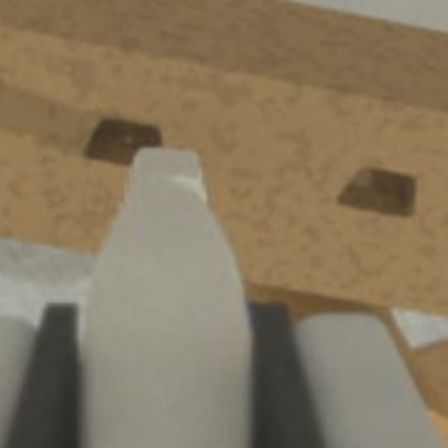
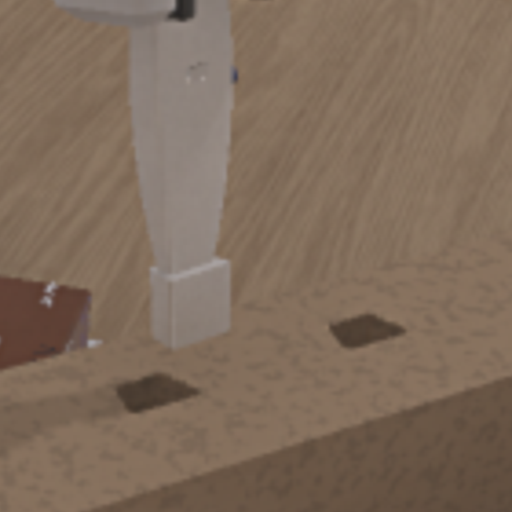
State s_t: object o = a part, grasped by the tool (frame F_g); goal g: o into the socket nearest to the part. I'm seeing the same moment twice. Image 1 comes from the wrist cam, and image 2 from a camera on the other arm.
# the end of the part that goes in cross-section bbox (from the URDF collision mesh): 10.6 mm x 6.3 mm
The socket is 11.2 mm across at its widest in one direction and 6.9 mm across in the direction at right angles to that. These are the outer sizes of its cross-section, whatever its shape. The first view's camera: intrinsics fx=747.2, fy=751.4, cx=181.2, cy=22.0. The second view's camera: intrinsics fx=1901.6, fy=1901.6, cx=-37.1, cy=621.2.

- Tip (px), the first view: [166, 171]
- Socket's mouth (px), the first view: [126, 144]
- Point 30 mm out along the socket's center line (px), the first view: [100, 303]
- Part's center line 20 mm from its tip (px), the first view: [166, 243]
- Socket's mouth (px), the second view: [153, 391]
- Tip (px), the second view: [187, 335]
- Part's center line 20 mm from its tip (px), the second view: [183, 186]
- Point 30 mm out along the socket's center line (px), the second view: [176, 182]
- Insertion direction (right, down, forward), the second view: [-0.03, 0.78, 0.62]
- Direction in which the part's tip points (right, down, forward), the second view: [0.08, 0.88, 0.47]
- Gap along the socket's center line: 6.5 mm
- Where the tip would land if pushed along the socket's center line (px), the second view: [182, 377]
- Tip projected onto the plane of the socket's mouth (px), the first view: [168, 144]
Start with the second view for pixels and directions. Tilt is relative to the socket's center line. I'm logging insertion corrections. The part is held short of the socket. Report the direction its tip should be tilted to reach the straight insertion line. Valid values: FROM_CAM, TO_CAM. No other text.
FROM_CAM
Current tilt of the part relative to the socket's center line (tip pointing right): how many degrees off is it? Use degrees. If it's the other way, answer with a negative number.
8
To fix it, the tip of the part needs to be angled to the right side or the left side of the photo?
It needs to be angled to the left side.
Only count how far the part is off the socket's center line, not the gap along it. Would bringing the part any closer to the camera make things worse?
No
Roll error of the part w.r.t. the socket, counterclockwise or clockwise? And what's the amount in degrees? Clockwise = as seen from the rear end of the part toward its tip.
7° counterclockwise
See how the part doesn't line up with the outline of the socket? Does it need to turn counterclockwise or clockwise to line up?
clockwise
